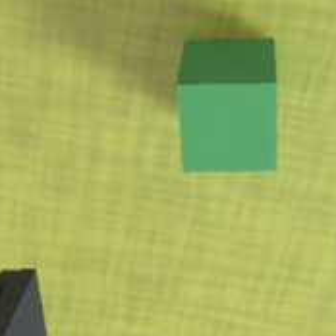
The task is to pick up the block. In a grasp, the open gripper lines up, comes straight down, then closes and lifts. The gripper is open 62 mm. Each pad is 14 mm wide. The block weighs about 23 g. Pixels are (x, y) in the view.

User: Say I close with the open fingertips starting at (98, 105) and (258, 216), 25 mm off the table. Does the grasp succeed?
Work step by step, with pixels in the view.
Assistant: Way in: clear.
The fingers overlap it by 5 mm from their tips.
They meet a corner or a slope.
That's too steep for friction to hold.
Answer: No.
